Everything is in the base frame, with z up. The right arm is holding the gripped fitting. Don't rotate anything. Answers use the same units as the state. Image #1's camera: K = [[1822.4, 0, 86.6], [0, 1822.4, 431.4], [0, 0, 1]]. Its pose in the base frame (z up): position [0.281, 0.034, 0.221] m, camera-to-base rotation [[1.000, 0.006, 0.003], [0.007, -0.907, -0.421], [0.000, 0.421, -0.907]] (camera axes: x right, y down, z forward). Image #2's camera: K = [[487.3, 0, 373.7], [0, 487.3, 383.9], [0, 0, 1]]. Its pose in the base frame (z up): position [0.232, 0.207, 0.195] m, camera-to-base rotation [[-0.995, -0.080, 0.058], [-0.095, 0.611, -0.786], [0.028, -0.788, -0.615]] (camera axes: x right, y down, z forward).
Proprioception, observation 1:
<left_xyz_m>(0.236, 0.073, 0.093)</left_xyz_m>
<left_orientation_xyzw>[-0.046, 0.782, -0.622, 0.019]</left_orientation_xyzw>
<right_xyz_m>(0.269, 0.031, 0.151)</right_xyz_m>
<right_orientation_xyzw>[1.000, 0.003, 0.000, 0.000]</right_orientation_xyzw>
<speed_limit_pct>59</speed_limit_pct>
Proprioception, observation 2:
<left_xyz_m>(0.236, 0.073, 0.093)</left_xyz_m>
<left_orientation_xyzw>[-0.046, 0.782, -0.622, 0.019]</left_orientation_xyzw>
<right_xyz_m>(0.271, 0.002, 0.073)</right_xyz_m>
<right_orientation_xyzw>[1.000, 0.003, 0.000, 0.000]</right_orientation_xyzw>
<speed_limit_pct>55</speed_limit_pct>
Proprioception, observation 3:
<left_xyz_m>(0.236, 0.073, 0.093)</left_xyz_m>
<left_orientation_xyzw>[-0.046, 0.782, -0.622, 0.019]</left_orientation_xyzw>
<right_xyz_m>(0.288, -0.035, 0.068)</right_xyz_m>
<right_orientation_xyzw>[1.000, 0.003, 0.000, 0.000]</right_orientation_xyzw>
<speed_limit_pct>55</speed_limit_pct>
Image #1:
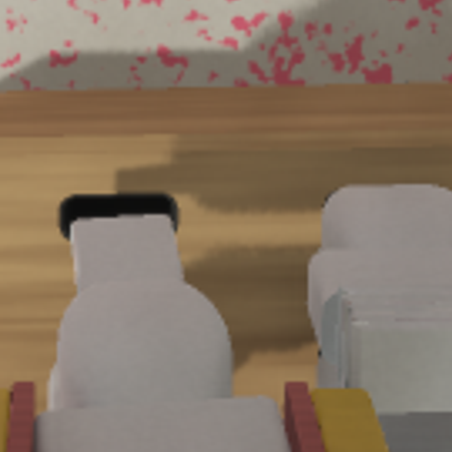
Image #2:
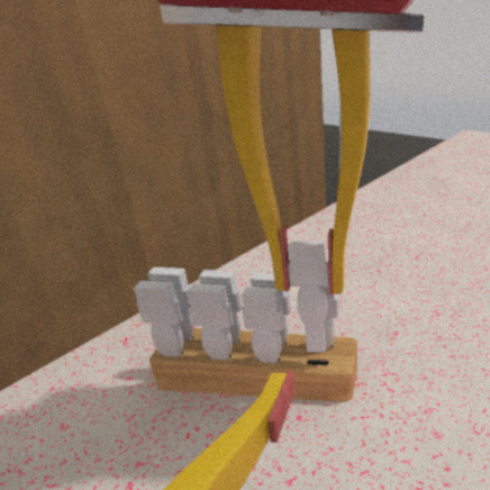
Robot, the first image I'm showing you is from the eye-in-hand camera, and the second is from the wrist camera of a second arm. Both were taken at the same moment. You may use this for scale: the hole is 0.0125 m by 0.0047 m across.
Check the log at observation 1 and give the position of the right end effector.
(0.269, 0.031, 0.151)
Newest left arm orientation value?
[-0.046, 0.782, -0.622, 0.019]
